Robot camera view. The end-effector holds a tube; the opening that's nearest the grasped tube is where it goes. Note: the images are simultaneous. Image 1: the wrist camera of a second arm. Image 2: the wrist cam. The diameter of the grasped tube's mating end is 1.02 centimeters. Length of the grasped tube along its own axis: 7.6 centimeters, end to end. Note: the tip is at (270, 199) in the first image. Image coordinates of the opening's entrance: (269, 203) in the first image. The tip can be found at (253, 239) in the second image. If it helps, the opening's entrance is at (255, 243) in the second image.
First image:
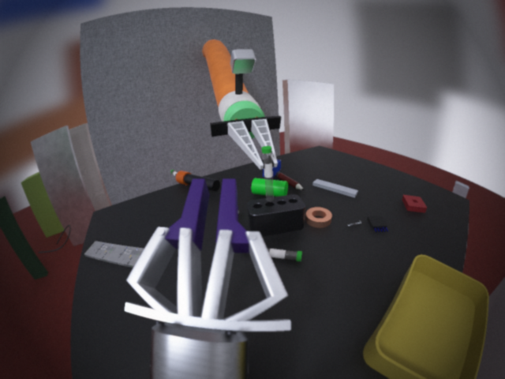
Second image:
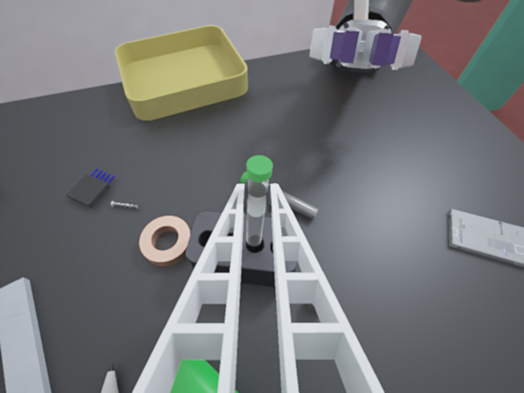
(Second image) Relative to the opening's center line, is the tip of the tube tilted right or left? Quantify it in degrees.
left, 3°

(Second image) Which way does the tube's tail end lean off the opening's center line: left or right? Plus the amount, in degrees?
right, 3°

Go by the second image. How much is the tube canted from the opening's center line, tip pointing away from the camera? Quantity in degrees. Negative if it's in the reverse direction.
-4

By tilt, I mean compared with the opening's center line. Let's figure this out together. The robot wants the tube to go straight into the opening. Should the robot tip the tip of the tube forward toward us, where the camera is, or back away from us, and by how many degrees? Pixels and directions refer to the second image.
Back away from us, 4 degrees.
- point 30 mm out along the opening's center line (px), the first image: (269, 184)
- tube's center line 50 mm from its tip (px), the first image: (268, 166)
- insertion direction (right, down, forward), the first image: [0.07, 0.89, 0.45]
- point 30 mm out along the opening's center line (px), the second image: (254, 224)
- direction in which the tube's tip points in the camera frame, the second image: [-0.05, 0.61, 0.79]
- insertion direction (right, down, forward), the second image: [0.00, 0.55, 0.84]
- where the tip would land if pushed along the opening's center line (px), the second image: (253, 243)
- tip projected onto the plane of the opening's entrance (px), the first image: (270, 203)

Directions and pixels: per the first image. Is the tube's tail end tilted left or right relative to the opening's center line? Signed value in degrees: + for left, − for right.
1

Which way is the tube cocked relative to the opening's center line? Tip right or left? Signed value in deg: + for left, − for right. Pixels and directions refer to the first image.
-1
